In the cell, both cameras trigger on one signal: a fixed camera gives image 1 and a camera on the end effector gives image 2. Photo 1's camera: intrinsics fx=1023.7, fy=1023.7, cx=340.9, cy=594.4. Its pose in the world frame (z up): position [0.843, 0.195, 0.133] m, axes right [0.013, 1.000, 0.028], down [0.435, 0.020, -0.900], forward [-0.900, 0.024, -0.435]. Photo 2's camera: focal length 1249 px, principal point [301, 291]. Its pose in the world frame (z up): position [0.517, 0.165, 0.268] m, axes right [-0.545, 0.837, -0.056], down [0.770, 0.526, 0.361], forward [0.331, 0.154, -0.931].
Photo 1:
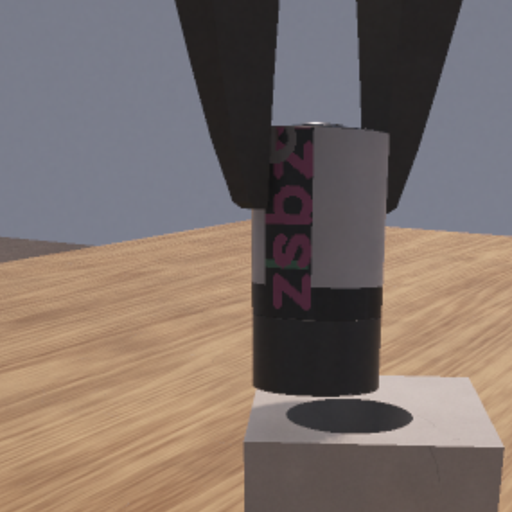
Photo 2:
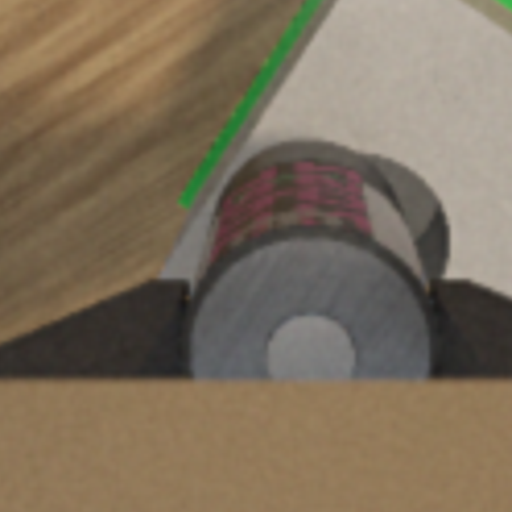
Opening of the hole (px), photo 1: [349, 415]
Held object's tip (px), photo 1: [315, 387]
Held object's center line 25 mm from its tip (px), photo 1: [317, 287]
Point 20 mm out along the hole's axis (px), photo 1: [352, 339]
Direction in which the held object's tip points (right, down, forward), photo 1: [-0.03, 0.94, 0.34]
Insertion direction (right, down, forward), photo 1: [-0.03, 0.90, 0.43]
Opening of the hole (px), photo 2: [355, 245]
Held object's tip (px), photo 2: [307, 234]
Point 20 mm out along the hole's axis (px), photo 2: [354, 285]
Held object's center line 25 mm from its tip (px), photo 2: [308, 275]
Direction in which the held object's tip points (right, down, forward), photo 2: [0.00, -0.29, 0.96]
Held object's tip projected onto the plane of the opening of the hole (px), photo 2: [310, 221]
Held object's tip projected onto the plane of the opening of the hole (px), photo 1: [314, 415]

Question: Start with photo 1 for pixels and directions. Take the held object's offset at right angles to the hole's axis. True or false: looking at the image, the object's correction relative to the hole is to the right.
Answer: True

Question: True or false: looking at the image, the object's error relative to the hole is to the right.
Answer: False

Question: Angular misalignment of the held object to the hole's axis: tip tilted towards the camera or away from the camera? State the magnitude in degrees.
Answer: 5.6° towards

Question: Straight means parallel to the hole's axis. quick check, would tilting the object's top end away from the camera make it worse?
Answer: yes

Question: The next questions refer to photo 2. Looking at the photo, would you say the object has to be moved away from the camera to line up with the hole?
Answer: Yes

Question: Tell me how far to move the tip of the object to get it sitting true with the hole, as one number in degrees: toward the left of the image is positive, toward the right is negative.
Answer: -2.8°

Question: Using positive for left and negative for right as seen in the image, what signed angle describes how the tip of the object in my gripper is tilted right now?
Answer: 2.8°
